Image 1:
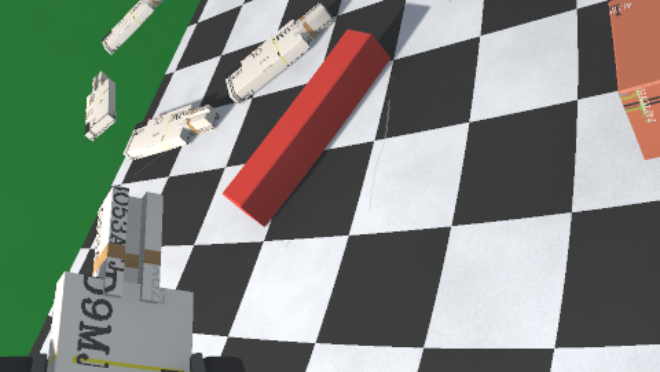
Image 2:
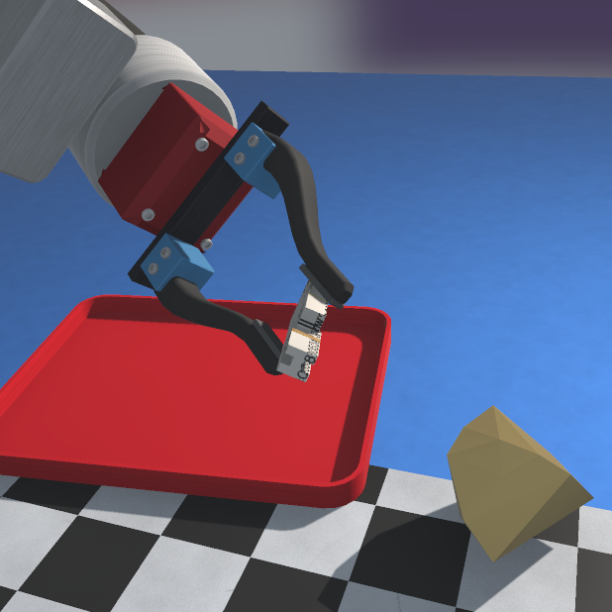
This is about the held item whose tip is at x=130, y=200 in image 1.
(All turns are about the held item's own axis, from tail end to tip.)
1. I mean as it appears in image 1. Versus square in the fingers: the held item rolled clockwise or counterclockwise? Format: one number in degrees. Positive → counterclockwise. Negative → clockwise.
-17

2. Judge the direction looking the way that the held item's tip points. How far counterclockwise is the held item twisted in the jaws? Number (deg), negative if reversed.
-17

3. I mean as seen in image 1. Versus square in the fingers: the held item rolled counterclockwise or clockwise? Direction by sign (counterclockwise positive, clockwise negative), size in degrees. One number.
-17

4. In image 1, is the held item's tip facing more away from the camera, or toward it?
away

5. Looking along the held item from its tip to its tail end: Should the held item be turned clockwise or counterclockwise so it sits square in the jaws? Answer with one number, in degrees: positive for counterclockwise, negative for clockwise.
-17

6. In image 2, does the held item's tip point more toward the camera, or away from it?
toward
